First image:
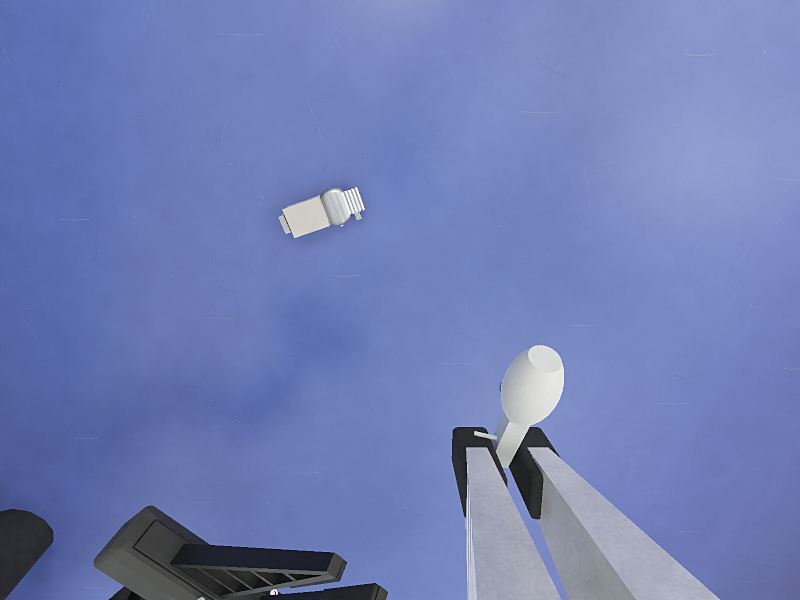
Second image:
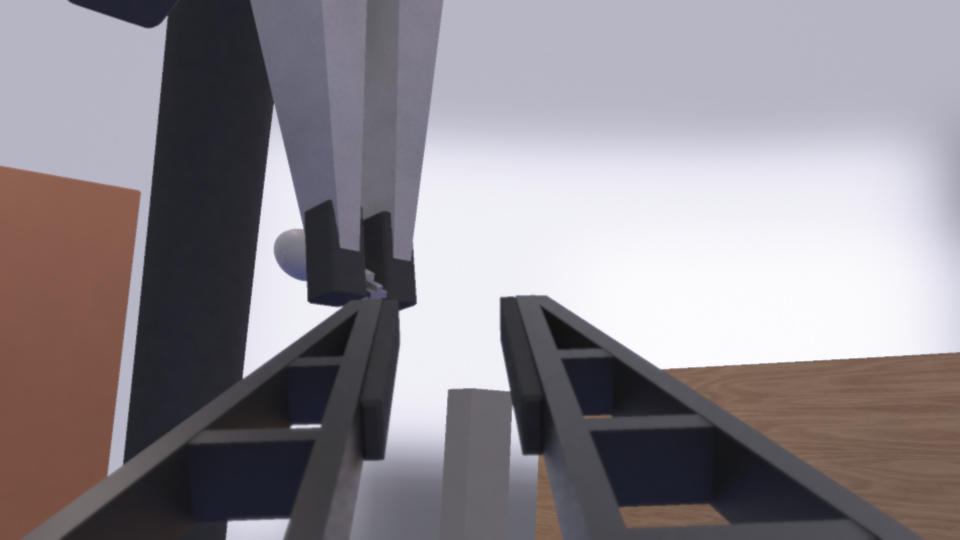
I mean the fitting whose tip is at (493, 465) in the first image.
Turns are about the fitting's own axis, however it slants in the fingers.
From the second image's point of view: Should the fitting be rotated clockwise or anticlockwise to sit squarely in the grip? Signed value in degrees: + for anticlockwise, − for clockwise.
-11.7
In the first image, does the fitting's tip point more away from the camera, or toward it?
Away
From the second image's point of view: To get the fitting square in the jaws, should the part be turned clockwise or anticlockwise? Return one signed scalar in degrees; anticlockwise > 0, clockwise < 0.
-11.7
